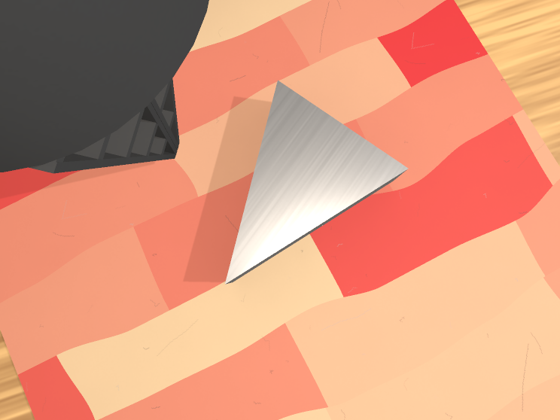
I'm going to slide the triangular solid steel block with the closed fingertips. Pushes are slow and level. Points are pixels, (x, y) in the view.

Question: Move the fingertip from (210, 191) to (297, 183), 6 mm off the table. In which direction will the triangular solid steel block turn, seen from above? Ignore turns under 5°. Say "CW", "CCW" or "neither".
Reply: neither
